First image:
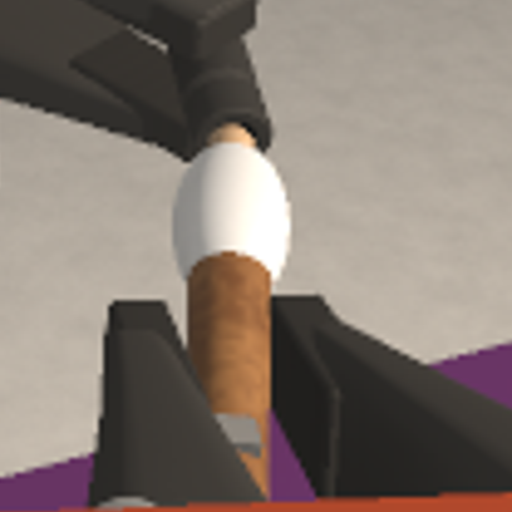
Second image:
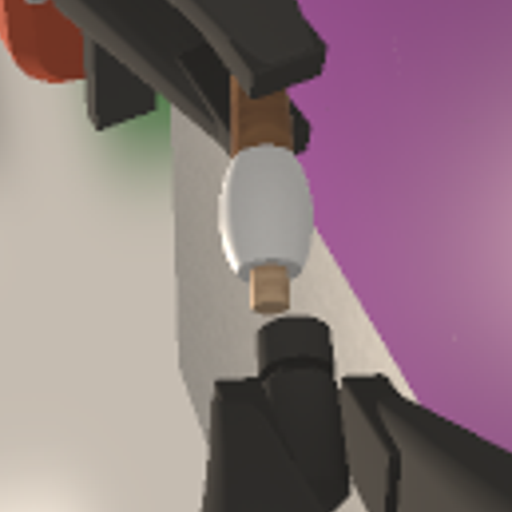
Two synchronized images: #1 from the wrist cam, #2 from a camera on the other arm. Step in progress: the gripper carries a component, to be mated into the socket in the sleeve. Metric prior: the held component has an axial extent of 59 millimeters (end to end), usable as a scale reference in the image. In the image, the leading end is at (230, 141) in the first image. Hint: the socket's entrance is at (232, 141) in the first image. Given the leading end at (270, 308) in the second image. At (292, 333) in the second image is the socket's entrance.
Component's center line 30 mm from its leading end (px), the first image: (229, 343)
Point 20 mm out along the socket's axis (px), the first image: (267, 264)
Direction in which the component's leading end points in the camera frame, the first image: [0.14, -0.68, 0.72]
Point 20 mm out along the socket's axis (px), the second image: (279, 209)
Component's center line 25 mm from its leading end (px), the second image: (262, 140)
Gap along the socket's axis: 3.1 mm
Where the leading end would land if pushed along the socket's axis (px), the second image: (272, 328)
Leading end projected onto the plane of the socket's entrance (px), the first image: (225, 124)

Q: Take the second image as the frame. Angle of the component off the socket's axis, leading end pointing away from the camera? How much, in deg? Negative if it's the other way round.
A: 10

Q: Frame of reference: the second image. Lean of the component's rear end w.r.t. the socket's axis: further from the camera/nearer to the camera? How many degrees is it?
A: Nearer, 10°

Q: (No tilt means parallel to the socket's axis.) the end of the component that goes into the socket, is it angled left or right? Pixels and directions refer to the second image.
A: left

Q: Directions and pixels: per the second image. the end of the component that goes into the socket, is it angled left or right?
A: left

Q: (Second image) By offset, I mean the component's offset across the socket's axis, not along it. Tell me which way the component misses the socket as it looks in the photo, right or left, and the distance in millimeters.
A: Left, 2.4 millimeters
